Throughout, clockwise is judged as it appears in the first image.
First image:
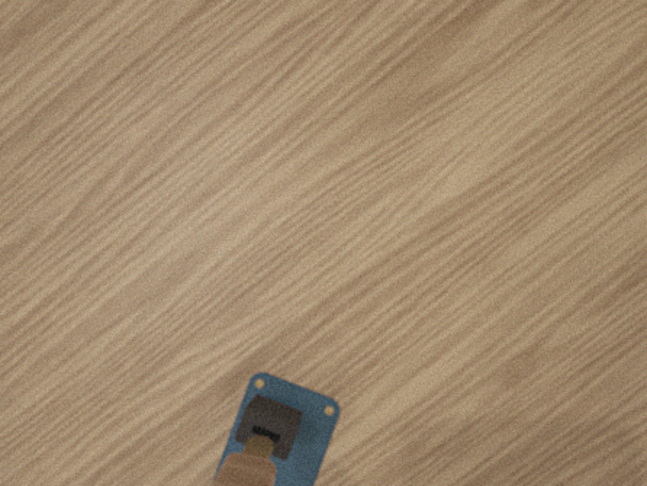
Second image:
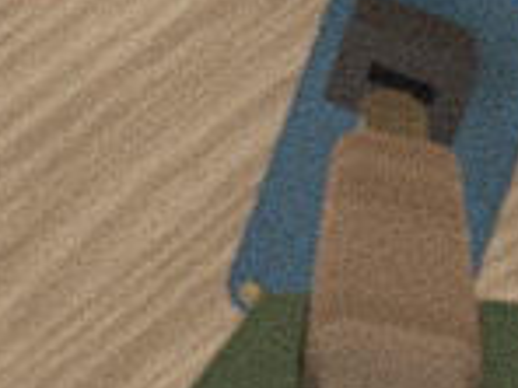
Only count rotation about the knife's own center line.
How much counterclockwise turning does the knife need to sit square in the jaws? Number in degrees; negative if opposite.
9.4
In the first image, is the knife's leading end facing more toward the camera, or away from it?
away
